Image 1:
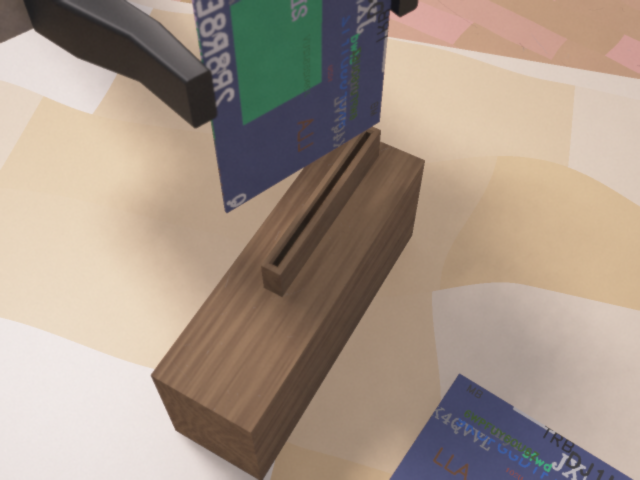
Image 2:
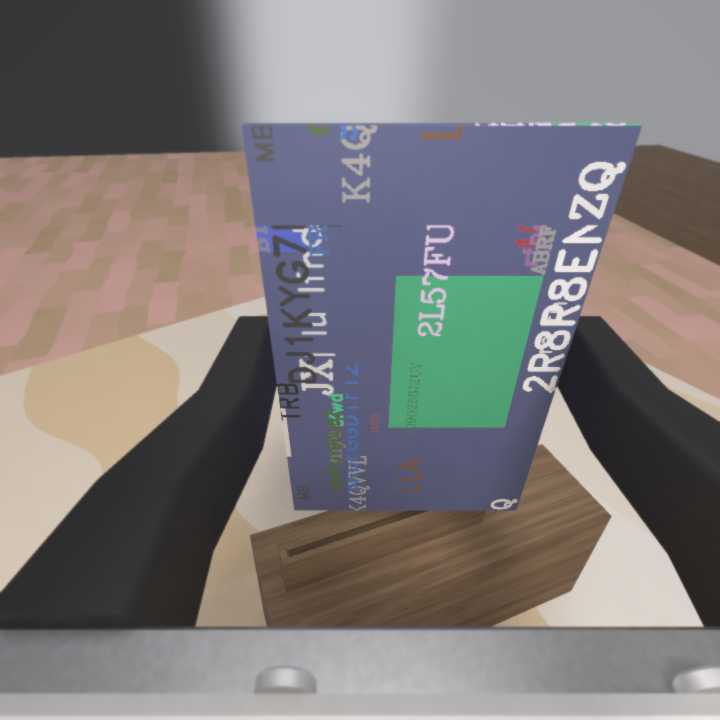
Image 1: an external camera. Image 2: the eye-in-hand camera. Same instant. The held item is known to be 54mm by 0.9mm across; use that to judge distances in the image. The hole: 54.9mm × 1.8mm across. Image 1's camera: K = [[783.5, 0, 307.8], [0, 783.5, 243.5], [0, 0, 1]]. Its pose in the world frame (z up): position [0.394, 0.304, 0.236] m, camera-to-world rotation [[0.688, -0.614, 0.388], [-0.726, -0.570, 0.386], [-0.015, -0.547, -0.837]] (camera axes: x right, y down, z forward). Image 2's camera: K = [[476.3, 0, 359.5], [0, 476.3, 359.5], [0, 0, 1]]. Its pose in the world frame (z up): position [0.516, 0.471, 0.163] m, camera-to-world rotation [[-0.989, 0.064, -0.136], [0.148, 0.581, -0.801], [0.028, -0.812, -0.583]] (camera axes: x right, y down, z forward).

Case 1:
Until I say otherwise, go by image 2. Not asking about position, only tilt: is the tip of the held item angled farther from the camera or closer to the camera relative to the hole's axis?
farther
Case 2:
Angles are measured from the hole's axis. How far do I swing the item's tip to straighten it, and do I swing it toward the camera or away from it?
2°, toward the camera
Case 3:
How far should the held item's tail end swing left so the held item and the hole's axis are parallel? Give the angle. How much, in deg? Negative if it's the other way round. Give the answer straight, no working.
-1
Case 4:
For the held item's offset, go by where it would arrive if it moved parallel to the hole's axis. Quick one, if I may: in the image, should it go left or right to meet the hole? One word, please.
left
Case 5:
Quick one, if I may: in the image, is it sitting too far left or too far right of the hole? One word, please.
right
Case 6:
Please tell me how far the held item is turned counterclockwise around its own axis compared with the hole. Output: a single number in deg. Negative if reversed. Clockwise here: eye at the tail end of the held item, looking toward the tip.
-22
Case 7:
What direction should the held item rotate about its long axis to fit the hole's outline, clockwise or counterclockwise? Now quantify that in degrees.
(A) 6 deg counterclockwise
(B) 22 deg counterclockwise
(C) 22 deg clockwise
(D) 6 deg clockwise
B
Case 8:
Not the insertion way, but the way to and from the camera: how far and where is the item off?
4 mm too close to the camera
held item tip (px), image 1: (305,165)
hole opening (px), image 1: (324,193)
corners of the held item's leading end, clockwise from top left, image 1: (229,209), (374,122), (376,124), (231,211)
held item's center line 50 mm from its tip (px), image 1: (303,20)
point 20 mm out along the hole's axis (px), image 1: (324,148)
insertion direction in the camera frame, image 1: [0.02, 0.55, 0.84]
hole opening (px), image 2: (389,518)
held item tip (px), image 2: (405,509)
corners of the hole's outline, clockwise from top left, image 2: (290,547), (474,487), (477,492), (292,554)
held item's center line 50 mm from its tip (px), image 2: (420,341)
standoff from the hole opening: 10 mm
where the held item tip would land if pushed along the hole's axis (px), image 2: (401,534)
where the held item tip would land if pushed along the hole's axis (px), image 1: (306,188)
